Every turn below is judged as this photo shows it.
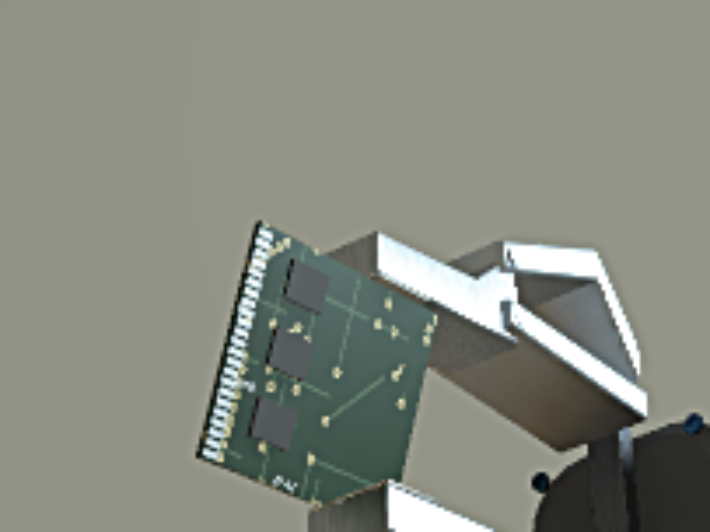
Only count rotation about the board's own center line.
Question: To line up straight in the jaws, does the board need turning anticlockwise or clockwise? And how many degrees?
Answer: 19° anticlockwise
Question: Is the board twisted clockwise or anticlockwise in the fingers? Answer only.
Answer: Clockwise
